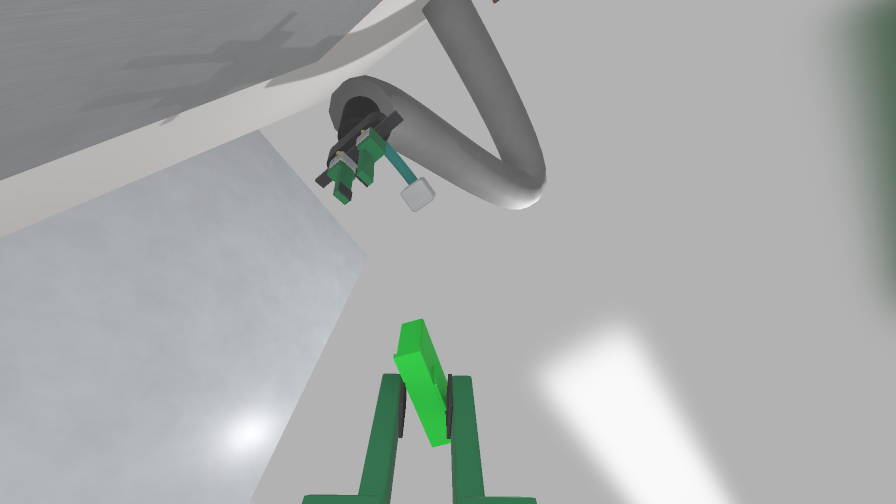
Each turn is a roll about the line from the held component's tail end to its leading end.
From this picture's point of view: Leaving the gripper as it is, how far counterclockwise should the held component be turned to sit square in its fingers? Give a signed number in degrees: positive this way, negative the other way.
-20
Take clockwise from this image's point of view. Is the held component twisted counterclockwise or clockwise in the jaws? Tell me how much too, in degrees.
counterclockwise, 20°
